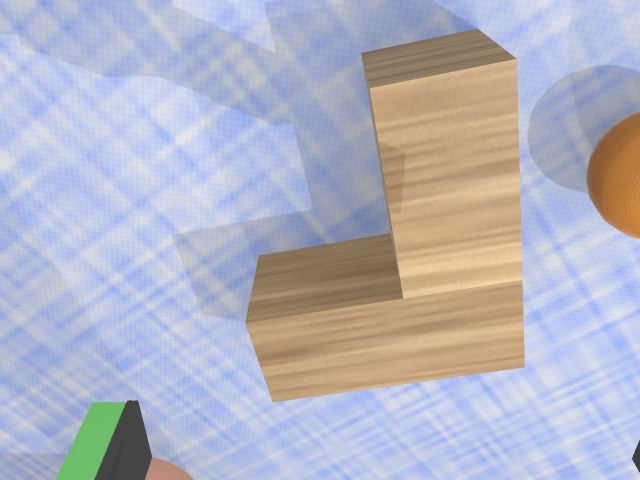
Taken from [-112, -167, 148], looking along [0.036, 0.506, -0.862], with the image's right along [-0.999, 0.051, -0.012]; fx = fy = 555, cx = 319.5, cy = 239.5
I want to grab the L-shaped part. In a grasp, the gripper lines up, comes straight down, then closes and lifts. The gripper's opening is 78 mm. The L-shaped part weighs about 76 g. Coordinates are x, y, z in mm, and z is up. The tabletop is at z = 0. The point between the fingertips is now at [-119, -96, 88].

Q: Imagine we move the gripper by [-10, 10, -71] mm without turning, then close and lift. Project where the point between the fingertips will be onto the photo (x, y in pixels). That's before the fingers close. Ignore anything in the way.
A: [401, 248]

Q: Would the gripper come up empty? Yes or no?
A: No

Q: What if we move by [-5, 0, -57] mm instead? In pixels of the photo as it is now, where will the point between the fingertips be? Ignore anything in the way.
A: [390, 243]

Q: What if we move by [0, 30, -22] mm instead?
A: [380, 441]

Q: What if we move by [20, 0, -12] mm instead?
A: [273, 378]
